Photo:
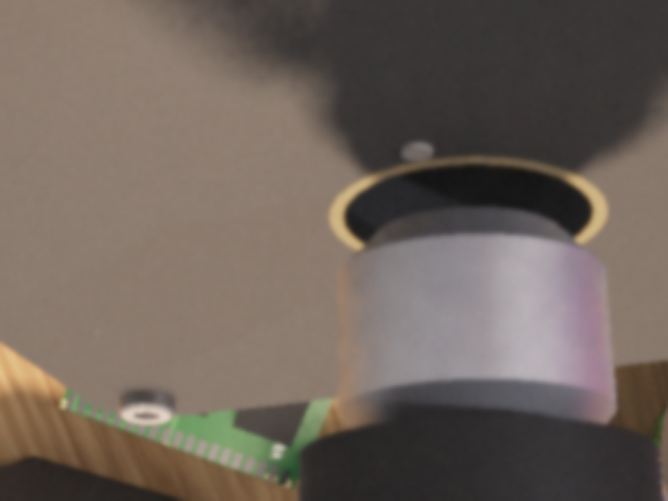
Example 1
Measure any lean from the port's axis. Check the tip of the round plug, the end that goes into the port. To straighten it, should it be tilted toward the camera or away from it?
Away from it
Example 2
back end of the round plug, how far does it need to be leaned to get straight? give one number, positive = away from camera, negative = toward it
-5°
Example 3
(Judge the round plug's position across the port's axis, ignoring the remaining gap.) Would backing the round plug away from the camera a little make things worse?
No
